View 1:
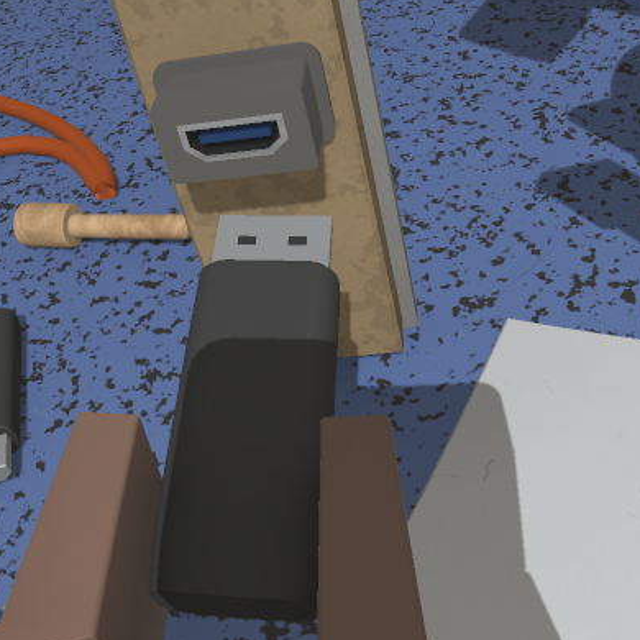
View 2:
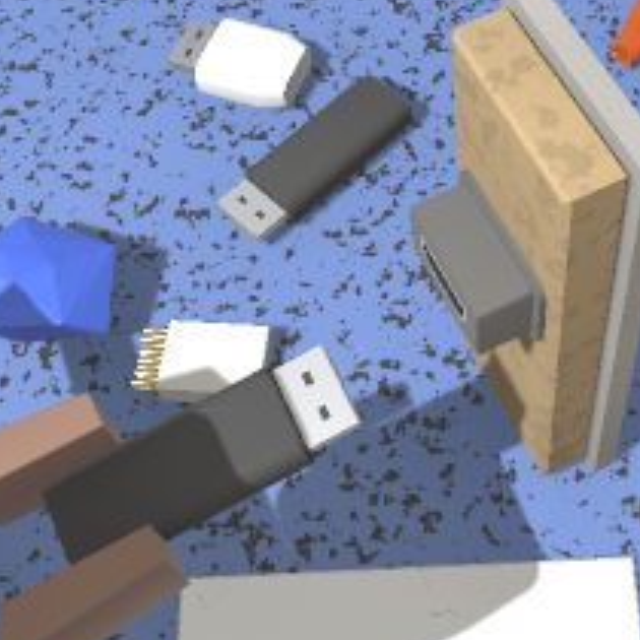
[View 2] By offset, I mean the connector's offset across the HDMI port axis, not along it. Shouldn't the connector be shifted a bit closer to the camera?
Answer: No
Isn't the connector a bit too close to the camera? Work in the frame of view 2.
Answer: Yes
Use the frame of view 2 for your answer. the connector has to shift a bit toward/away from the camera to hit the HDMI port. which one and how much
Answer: away, 4.3 mm
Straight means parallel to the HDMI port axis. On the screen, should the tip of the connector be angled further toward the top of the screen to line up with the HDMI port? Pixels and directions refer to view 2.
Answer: No
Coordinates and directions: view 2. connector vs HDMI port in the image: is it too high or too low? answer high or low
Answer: low
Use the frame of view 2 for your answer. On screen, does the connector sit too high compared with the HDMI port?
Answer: No
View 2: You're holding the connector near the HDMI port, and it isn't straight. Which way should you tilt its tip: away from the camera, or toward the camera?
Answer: away
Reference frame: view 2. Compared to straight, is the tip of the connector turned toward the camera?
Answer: Yes
